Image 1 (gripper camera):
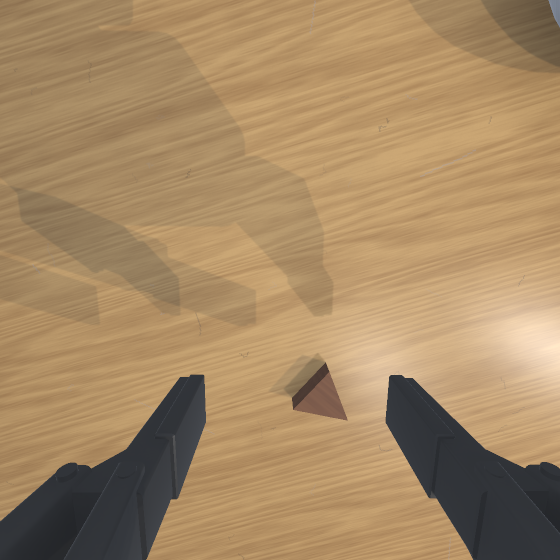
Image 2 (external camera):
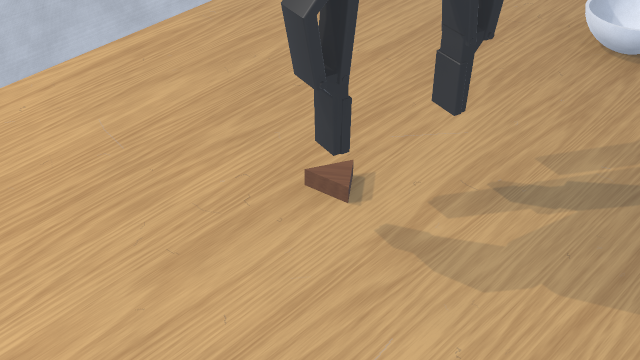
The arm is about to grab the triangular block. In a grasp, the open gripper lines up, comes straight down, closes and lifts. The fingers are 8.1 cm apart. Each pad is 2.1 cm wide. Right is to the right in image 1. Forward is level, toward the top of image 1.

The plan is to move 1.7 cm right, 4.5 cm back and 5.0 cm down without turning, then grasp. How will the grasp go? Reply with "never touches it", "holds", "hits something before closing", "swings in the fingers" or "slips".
holds

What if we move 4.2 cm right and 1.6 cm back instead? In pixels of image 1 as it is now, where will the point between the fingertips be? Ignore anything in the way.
(387, 430)

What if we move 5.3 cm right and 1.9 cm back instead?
(411, 435)

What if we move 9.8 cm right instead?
(513, 397)

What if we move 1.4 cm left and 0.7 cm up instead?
(263, 409)

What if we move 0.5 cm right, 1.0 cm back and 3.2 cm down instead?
(301, 381)

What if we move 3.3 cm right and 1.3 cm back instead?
(368, 423)

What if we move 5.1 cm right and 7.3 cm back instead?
(397, 533)
